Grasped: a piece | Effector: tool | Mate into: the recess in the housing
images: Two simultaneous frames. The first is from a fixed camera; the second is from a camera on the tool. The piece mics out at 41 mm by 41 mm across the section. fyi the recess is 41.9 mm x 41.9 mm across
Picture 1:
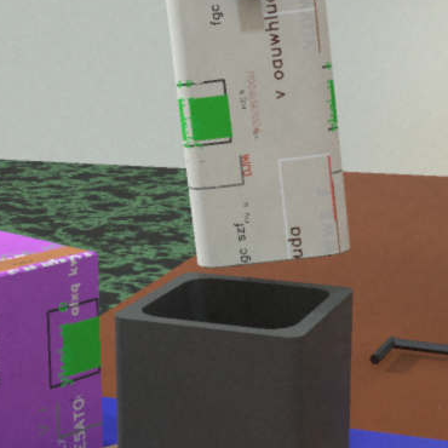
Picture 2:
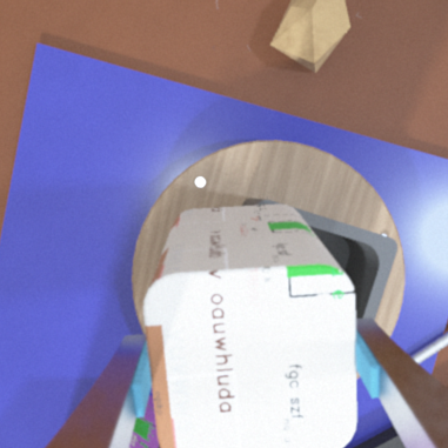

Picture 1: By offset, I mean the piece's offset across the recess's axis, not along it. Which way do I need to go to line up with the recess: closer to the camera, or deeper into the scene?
Closer to the camera.

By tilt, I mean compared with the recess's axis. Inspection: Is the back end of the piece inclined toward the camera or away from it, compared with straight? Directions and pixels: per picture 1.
The back end is inclined 2° away from the camera.

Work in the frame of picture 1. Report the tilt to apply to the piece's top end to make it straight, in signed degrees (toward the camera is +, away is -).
+2°

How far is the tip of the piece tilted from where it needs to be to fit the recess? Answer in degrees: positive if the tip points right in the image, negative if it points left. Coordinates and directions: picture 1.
+7°

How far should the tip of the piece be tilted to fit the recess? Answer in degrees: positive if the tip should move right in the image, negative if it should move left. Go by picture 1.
-7°

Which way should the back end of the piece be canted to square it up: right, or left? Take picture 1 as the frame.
It should be canted right.

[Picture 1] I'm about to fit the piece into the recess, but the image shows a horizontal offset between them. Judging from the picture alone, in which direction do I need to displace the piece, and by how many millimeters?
Left, 9.4 mm.
